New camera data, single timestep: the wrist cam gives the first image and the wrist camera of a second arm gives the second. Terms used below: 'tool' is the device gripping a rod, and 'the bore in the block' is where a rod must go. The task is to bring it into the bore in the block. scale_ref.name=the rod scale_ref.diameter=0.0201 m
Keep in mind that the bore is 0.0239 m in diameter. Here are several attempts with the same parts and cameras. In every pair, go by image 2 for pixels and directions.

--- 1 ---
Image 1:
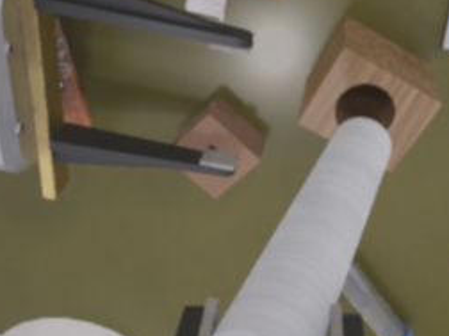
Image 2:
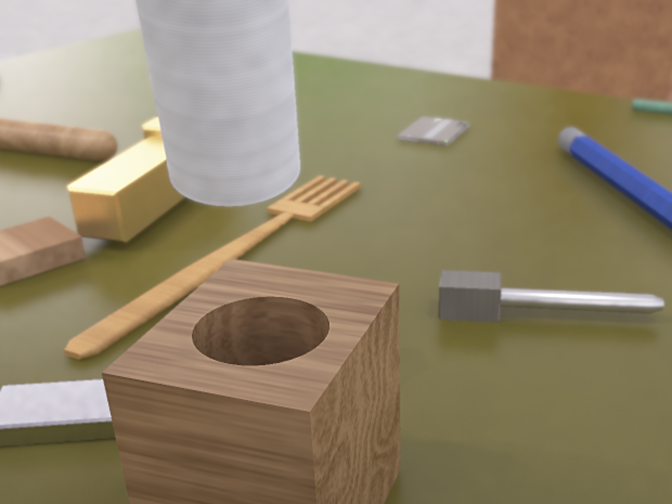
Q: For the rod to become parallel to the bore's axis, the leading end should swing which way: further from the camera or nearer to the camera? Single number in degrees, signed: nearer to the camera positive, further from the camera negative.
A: 13
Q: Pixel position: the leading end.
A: (235, 168)
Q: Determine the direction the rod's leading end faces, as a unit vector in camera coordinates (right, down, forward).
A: [-0.04, 0.73, 0.69]

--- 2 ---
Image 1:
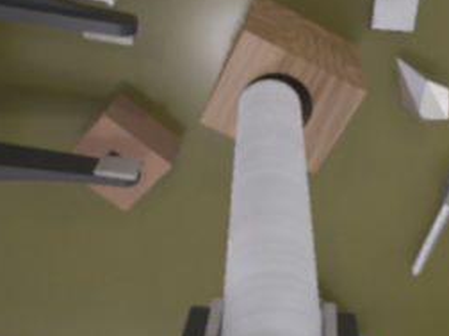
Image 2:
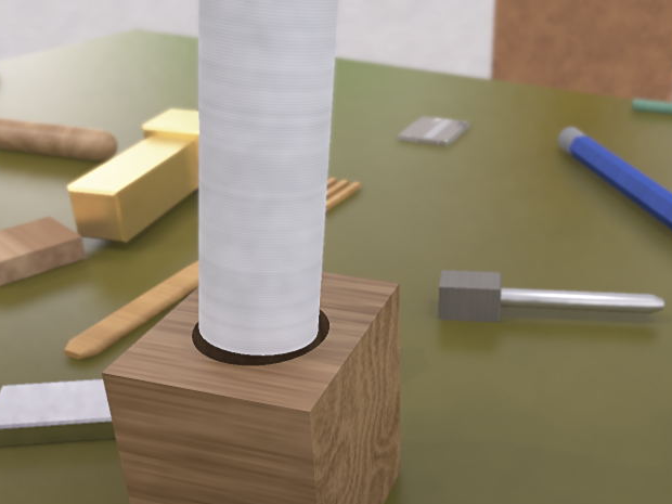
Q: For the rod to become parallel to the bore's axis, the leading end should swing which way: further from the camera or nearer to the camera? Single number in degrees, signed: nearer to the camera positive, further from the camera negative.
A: -4
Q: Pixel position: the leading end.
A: (259, 328)
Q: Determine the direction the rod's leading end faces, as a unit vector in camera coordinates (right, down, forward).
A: [-0.11, 0.90, 0.42]

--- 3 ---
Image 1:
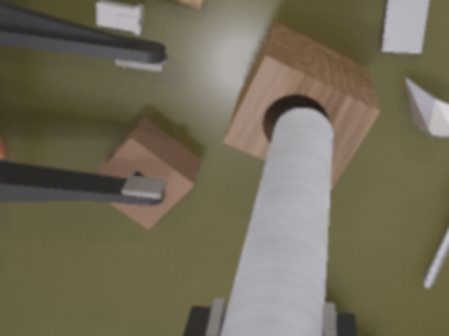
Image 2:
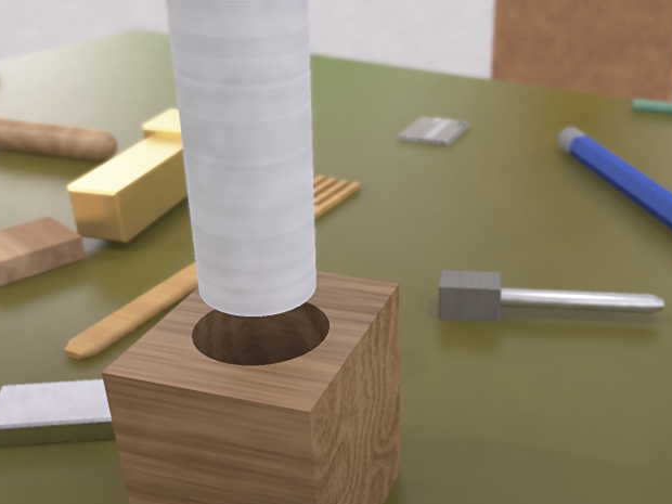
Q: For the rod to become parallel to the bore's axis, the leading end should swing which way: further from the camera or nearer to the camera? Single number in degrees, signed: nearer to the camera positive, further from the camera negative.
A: 3
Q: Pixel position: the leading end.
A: (258, 285)
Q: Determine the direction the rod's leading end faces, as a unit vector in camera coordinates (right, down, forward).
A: [-0.05, 0.84, 0.55]

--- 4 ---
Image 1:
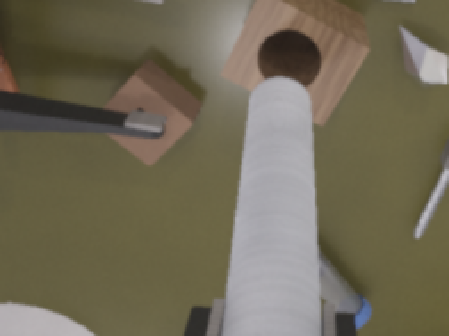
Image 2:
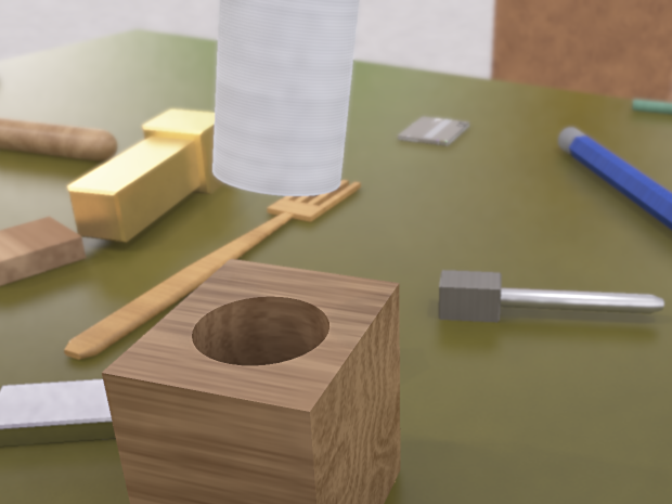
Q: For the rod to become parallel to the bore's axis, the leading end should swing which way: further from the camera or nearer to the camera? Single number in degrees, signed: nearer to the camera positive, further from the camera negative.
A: -4
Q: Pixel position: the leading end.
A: (277, 176)
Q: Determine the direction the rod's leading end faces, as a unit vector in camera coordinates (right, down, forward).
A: [-0.14, 0.90, 0.42]
